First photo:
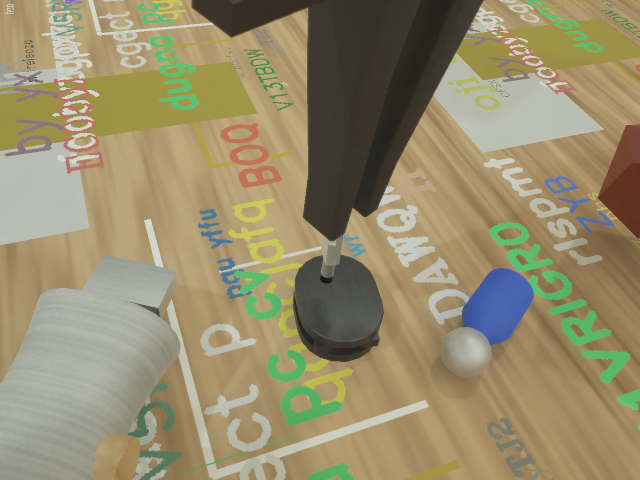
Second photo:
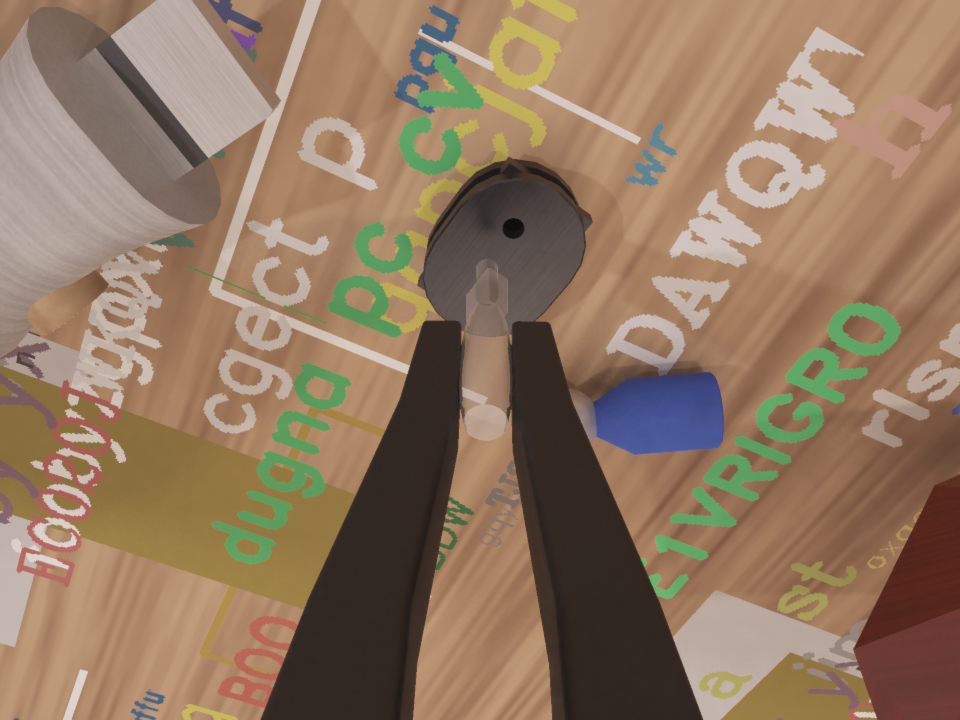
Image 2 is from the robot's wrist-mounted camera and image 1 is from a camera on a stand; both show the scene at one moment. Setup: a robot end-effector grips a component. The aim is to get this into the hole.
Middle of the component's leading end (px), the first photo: (327, 273)
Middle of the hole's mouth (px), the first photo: (326, 278)
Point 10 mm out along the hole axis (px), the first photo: (329, 259)
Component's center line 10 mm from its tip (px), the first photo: (330, 252)
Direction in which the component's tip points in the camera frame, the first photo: [-0.09, 0.68, 0.73]
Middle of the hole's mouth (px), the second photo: (513, 228)
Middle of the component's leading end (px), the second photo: (487, 268)
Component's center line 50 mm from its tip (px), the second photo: (485, 419)
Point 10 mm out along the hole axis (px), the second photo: (514, 248)
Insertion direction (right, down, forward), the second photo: [0.01, -0.52, 0.85]
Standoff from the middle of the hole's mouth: 10.8 mm
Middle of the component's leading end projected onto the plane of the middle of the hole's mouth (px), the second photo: (487, 246)
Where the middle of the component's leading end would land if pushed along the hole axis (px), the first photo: (324, 293)
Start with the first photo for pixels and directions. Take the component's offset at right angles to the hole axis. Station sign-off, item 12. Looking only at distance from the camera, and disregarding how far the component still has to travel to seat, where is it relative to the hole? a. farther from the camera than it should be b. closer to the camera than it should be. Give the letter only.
b
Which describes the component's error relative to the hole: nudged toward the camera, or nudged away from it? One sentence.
It's nudged toward the camera.
